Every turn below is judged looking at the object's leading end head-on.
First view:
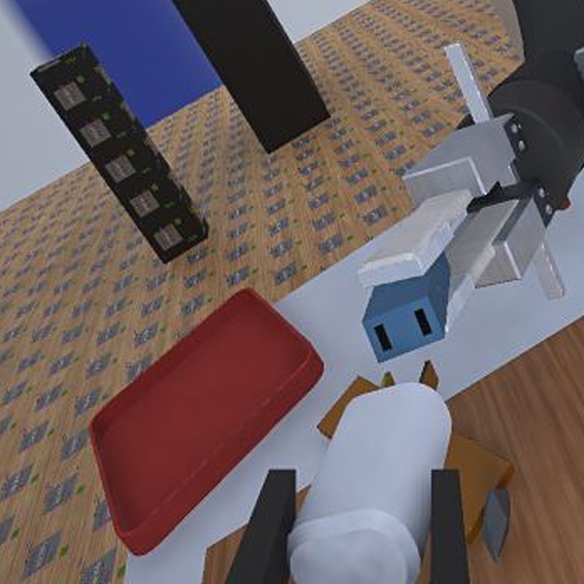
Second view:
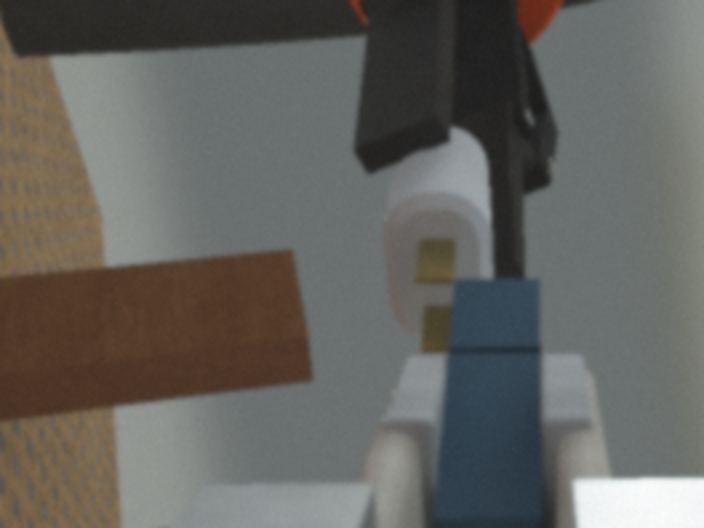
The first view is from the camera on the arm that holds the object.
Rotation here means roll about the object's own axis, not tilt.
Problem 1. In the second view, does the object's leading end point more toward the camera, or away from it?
Toward

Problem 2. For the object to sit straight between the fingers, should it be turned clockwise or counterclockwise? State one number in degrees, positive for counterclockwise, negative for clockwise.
24
